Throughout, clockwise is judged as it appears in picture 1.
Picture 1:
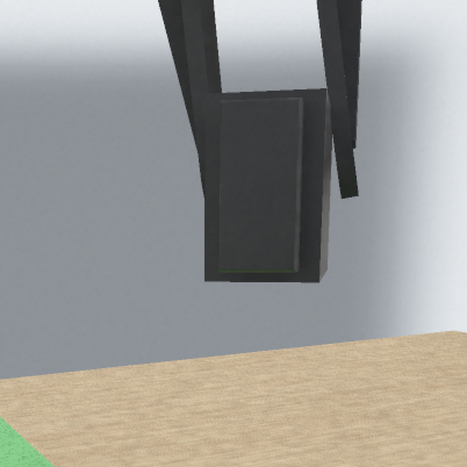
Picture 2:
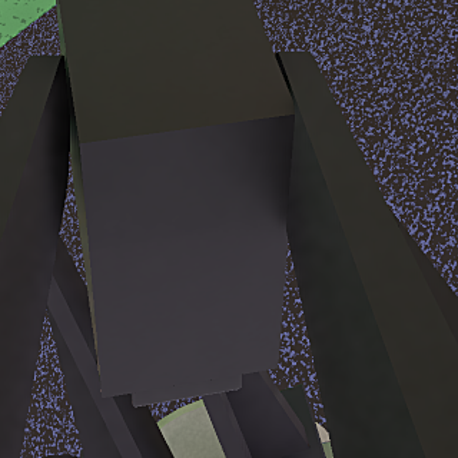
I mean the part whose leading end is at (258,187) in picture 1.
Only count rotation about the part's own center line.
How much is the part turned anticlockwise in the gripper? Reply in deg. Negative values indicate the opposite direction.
-10
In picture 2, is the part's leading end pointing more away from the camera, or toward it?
Away
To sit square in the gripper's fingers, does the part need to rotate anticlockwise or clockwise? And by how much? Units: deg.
Anticlockwise, 10°
